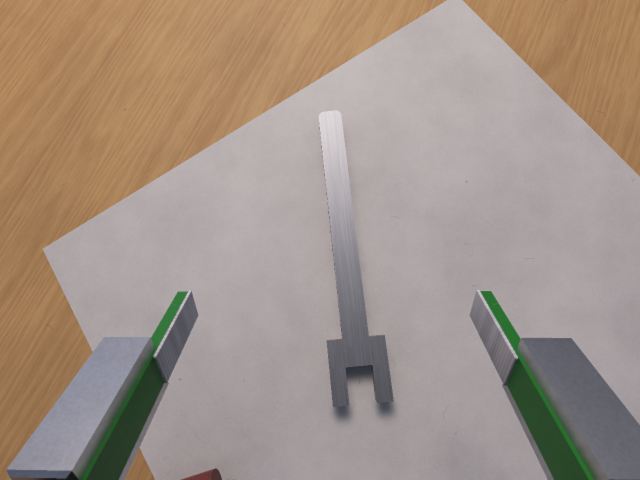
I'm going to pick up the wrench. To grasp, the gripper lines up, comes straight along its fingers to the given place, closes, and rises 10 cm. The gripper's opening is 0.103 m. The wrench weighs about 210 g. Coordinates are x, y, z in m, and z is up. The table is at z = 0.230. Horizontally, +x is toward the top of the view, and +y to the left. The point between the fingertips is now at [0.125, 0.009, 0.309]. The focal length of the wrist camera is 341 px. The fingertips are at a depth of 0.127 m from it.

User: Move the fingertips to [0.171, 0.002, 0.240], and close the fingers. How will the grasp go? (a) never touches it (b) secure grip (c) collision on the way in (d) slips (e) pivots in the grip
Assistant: b
